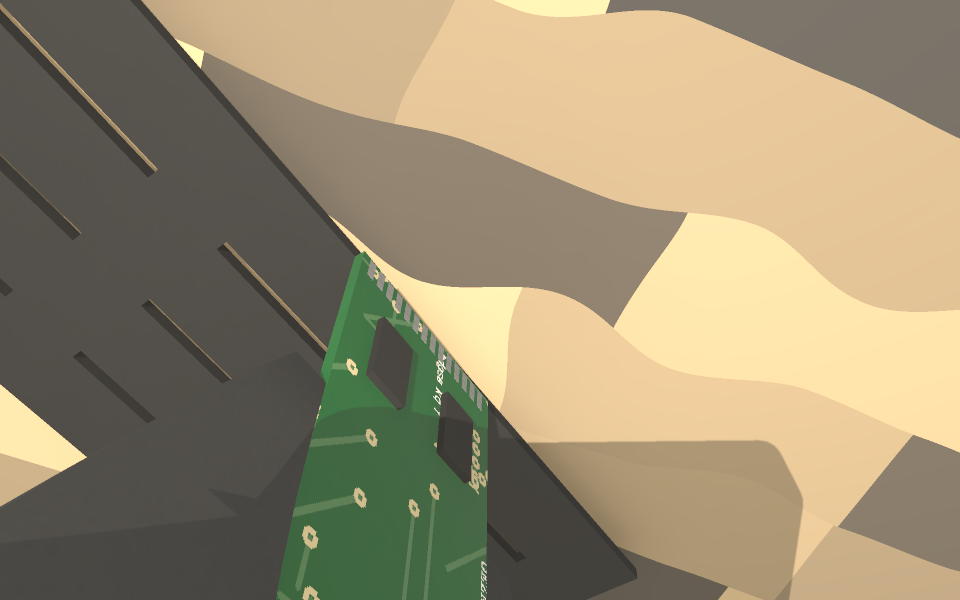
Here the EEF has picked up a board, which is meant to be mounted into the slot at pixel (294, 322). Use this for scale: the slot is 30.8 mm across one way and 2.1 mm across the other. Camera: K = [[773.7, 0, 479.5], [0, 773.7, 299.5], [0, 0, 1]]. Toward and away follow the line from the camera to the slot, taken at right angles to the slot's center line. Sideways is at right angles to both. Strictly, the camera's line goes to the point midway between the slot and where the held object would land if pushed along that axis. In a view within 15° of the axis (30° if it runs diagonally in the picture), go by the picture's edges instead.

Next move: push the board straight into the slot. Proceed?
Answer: Not yet. Swing the board's tail end 5 degrees to the left, pivoting on its leading end. Twist it 4 degrees anticlockwise, as seen from its tail end. Shift the board 0.018 m to the left and 0.011 m further from the camera. Then guide it straight in.
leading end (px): (425, 332)
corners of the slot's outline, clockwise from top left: (216, 249), (226, 241), (365, 388), (355, 394)
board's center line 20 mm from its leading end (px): (413, 430)
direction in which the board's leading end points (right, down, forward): [0.01, -0.55, 0.84]
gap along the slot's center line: 0.006 m
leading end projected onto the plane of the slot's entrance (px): (431, 311)
